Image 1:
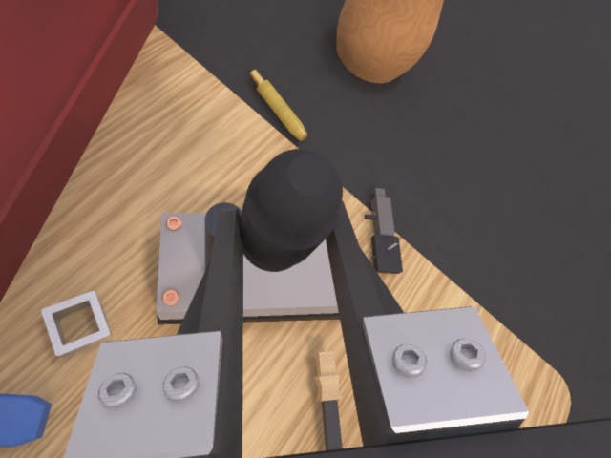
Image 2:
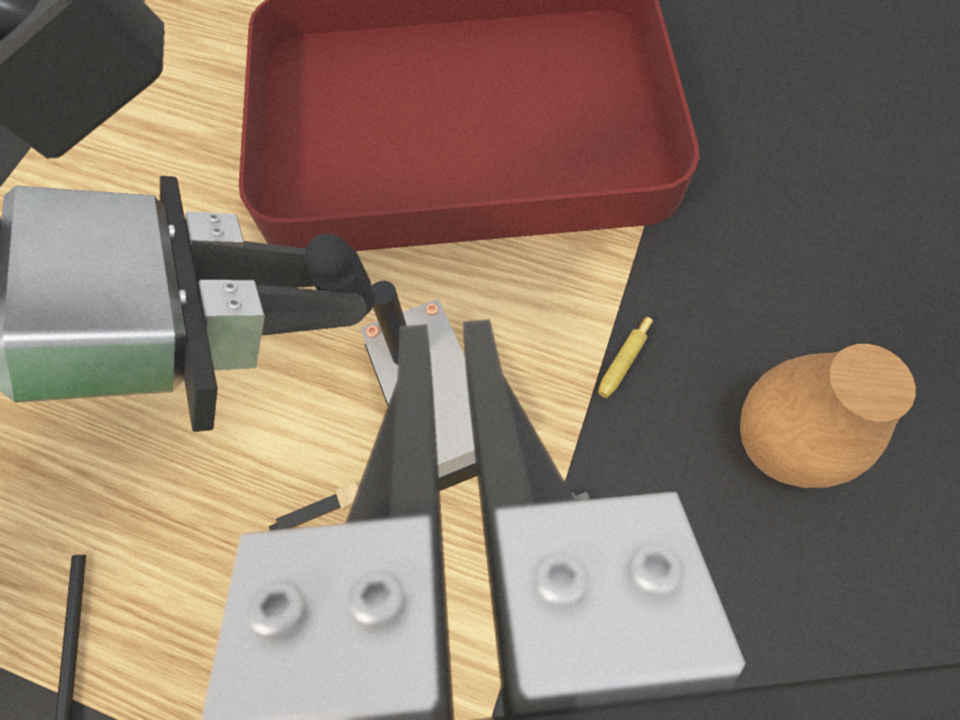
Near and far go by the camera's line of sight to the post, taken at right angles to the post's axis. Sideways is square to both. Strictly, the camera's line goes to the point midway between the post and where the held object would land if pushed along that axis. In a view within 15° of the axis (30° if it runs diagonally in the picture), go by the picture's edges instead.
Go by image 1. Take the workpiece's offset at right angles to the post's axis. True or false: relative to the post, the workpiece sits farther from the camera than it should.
False
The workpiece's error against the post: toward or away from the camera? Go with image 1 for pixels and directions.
Toward
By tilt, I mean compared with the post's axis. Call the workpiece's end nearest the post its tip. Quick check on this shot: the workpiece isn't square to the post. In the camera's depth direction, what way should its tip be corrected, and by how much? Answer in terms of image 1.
Toward the camera, 3°
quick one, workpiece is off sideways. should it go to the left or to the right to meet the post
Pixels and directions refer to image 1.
to the left
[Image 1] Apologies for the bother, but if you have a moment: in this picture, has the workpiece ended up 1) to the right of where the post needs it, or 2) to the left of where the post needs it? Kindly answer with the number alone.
1
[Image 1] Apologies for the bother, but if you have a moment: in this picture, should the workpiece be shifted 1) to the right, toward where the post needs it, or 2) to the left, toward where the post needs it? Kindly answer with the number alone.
2
